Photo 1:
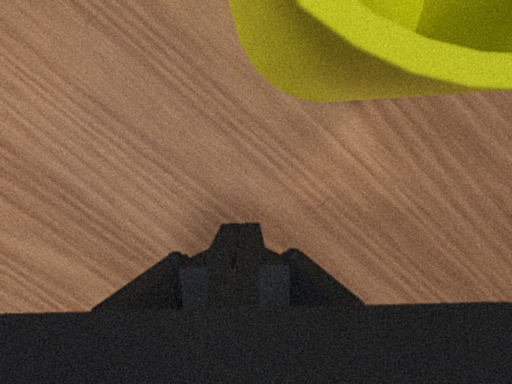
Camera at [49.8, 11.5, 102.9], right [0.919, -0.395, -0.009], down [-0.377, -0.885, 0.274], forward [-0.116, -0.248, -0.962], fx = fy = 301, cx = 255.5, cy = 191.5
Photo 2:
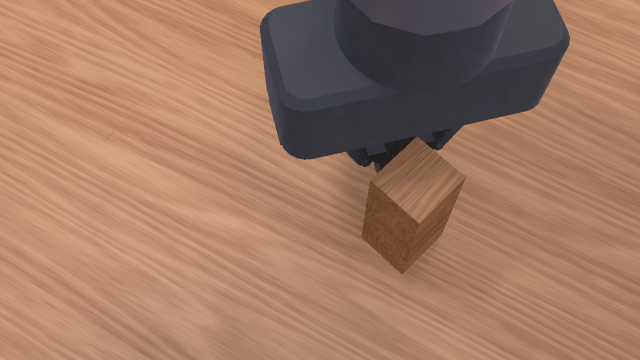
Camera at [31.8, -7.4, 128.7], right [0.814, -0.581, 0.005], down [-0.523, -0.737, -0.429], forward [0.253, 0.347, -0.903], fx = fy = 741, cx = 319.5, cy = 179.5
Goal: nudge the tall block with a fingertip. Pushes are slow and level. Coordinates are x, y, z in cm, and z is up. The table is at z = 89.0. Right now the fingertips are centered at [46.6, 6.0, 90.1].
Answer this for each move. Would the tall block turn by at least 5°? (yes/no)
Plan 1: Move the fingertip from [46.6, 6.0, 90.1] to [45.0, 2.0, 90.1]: yes
